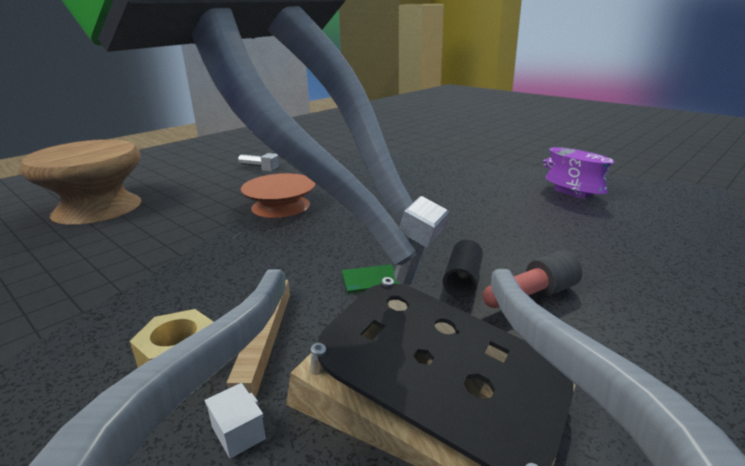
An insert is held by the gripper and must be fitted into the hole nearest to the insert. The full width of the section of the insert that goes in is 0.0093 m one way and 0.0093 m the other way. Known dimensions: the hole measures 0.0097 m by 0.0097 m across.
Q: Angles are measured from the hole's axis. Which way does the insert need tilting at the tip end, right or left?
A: Right

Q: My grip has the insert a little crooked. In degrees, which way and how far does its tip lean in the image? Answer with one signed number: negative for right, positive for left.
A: 5°

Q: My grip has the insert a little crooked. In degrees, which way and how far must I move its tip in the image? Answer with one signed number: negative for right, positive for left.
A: -5°

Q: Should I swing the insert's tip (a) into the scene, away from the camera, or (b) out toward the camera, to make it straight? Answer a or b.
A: b

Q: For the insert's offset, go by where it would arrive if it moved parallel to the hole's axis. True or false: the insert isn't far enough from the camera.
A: False

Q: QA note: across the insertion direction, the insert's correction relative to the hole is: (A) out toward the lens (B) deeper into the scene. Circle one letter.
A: A

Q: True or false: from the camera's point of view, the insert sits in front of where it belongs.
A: False
